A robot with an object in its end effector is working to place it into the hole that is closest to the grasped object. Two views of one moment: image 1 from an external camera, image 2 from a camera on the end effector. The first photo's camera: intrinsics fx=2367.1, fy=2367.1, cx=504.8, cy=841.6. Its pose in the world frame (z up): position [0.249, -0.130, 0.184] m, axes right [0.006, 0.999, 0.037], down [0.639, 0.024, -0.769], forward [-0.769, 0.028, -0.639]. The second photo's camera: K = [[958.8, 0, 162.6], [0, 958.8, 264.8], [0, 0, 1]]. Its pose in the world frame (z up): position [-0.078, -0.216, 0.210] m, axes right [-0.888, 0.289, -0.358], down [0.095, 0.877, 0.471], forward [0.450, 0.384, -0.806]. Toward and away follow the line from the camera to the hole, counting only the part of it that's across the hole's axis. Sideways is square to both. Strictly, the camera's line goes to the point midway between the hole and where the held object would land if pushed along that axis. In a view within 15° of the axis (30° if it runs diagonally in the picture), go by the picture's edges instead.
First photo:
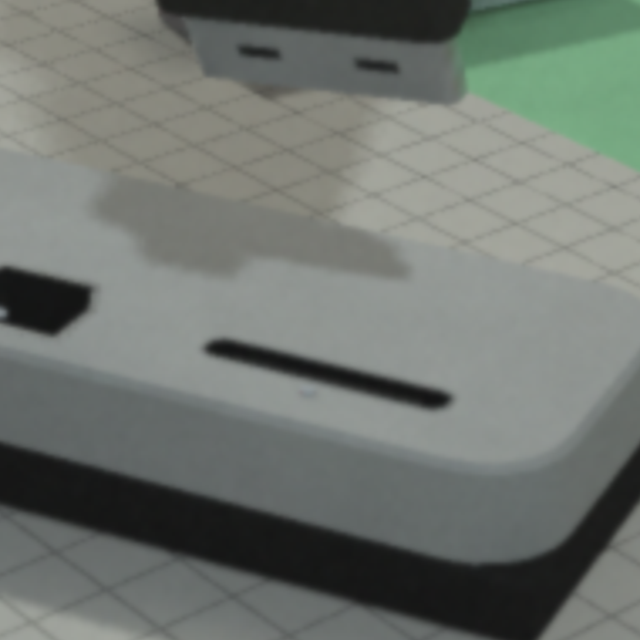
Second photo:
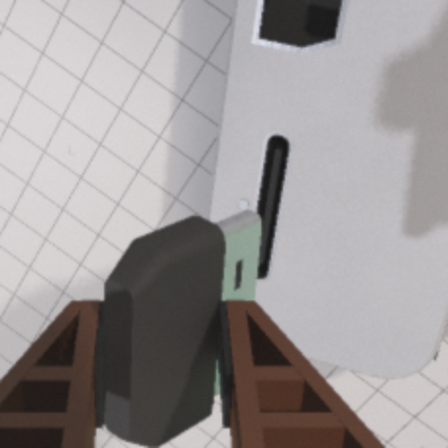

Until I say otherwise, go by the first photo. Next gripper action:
Tilt the object's rear end 11° right and 21° away from the camera, pivoting on its leading end. Twist it 5° clockwise, as seen from its rear end. Shift the object 1.2 mm left and 5.7 mm towards the camera. Then guide it straight in.
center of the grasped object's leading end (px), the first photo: (333, 79)
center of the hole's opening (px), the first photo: (326, 373)
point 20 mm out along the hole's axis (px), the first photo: (324, 221)
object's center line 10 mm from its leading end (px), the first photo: (314, 11)
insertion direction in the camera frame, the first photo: [-0.04, 0.77, 0.64]
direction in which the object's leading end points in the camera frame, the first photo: [0.14, 0.47, 0.87]
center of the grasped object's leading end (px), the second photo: (245, 297)
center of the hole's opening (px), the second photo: (267, 210)
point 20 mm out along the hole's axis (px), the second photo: (238, 256)
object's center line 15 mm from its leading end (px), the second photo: (184, 328)
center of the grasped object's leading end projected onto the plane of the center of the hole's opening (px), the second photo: (295, 210)
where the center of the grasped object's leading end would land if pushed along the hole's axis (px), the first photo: (335, 351)
